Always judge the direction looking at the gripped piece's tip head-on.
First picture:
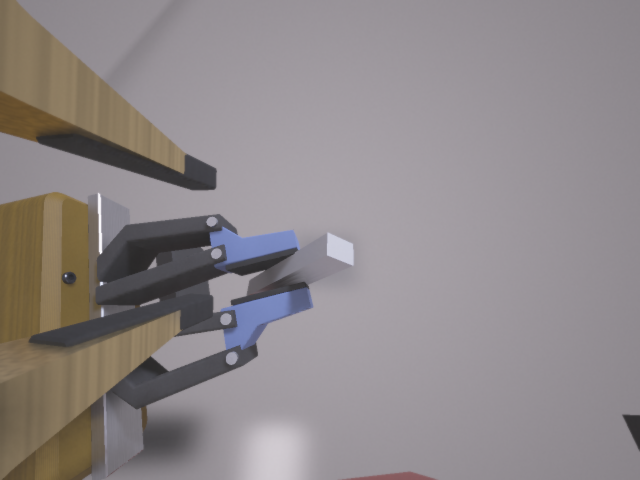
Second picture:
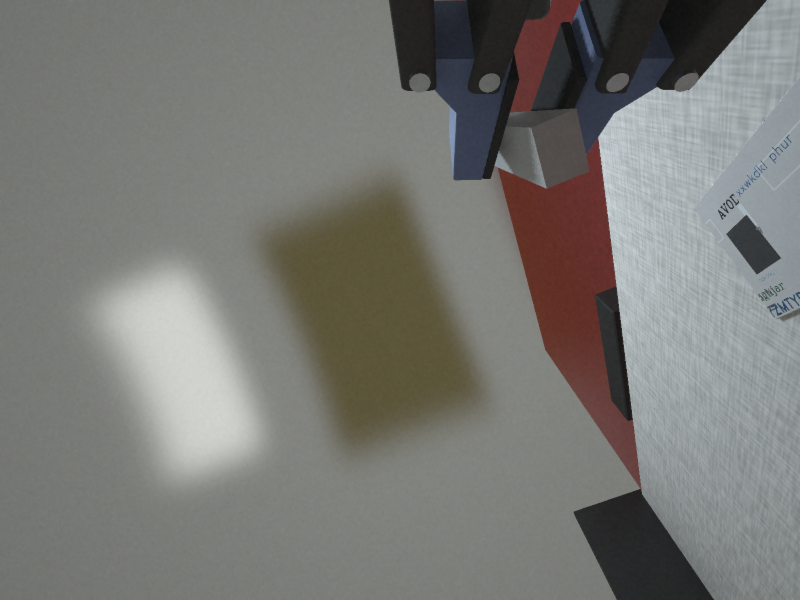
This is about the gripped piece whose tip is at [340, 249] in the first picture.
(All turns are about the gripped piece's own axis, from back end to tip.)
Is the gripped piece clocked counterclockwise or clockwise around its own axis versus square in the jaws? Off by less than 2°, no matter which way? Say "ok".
clockwise
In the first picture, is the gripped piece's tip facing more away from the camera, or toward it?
toward
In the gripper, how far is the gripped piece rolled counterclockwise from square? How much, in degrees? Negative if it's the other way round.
-22
